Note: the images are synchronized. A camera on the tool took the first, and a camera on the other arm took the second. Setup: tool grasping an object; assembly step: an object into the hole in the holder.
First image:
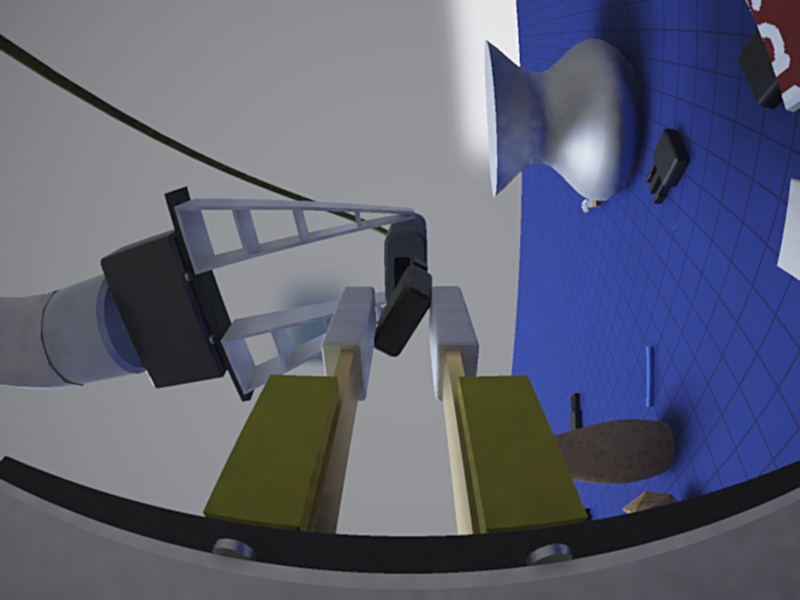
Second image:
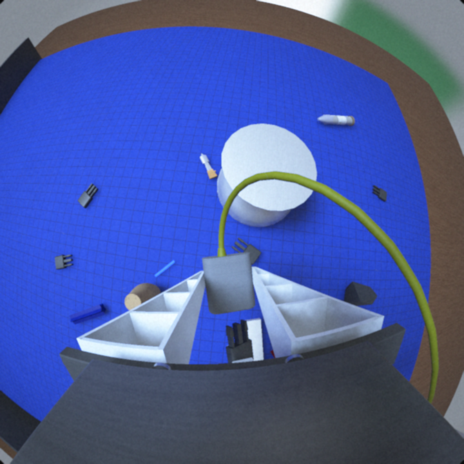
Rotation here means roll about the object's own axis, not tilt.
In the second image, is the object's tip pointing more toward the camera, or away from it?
toward
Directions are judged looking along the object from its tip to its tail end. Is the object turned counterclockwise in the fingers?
yes
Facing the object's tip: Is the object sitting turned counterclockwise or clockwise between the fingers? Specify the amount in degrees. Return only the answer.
counterclockwise, 29 degrees
